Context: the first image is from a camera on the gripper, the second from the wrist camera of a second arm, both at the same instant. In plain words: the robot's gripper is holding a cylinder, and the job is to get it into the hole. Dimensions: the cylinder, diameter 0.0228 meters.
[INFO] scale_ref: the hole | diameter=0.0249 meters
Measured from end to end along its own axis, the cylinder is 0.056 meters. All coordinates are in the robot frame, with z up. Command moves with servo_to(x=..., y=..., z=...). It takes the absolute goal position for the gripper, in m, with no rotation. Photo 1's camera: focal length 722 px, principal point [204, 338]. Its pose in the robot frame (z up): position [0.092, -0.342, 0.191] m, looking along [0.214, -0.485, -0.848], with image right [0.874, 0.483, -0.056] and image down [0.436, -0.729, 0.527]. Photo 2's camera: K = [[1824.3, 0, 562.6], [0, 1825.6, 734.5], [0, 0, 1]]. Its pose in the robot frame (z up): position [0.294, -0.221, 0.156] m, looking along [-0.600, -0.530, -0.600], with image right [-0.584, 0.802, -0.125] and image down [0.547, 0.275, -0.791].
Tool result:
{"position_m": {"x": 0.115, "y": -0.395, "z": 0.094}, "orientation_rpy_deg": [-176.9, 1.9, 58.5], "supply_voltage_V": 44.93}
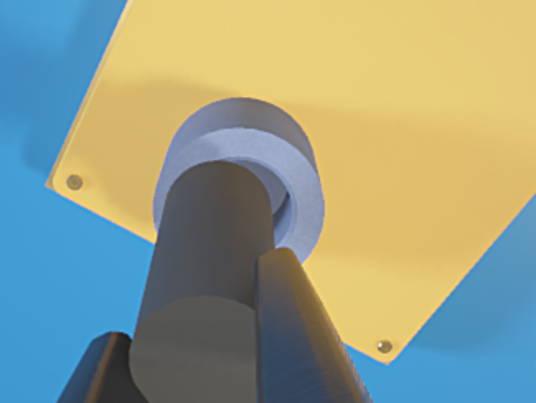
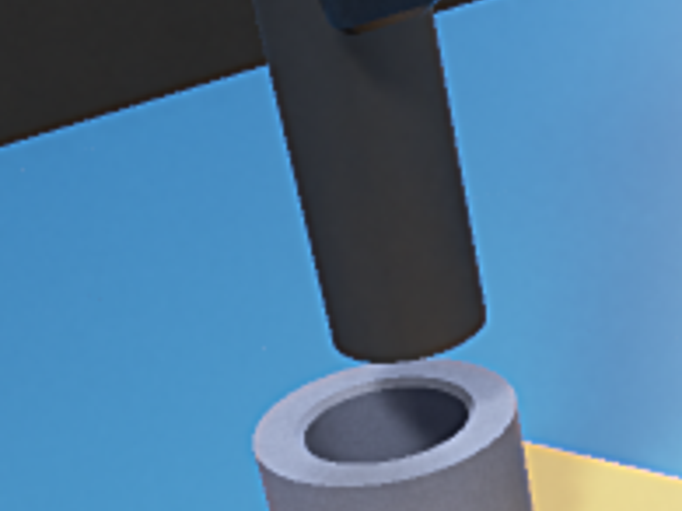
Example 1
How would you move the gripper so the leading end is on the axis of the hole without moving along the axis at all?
servo_to(x=0.121, y=-0.398, z=0.094)
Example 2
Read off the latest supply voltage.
44.93 V
